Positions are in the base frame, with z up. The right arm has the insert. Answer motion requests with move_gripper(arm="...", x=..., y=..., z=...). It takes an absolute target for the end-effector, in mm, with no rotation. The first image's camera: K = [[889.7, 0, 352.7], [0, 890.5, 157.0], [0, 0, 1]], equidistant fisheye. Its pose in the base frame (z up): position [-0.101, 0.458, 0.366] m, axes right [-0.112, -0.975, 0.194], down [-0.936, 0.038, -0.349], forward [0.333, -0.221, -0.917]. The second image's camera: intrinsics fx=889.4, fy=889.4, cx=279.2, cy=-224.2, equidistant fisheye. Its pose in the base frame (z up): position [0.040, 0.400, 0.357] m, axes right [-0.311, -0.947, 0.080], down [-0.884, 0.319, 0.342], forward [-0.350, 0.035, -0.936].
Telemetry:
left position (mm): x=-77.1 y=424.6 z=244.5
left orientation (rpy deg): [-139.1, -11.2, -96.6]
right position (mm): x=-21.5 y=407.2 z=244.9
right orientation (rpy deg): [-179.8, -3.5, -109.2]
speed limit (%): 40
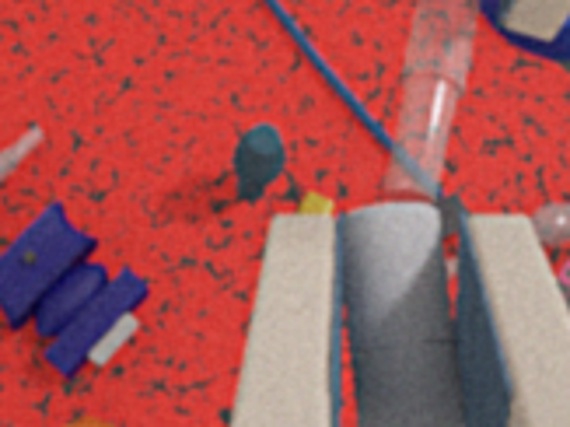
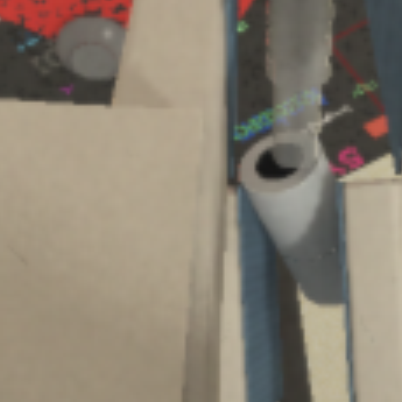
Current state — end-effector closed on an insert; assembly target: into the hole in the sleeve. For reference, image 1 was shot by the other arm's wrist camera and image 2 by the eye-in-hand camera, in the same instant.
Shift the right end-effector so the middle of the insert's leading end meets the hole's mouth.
move_gripper(arm="right", x=-23.7, y=410.5, z=243.5)
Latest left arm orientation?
[-139.1, -11.2, -96.6]
